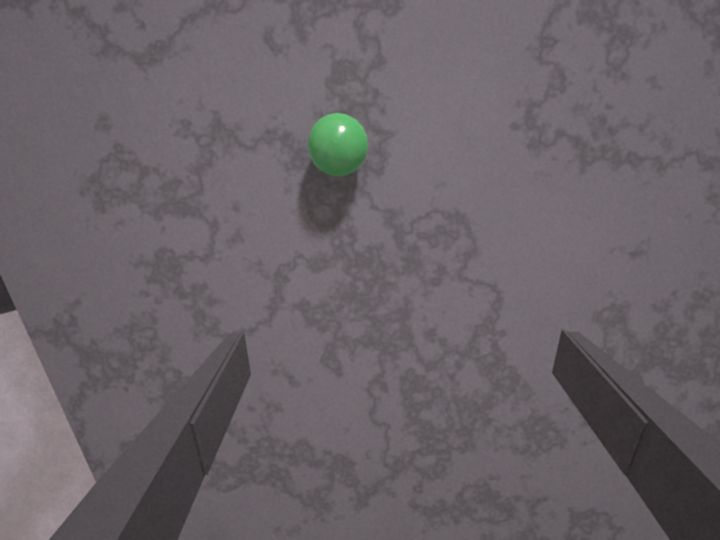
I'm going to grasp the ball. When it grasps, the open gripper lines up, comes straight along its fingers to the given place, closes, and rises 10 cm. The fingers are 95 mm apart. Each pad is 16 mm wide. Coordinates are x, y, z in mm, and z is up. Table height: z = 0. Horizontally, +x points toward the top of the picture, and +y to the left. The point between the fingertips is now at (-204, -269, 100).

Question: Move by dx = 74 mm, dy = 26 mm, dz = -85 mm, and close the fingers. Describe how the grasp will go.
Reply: It's held firmly, and lifts cleanly.

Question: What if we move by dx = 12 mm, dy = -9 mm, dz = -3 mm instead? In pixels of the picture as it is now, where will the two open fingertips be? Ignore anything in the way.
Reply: (276, 312) and (582, 309)

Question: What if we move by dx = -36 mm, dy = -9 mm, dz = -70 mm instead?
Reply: (311, 372) and (498, 371)

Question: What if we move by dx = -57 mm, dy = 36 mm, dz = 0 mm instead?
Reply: (149, 516) and (433, 517)

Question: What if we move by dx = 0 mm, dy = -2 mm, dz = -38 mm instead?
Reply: (281, 319) and (512, 317)
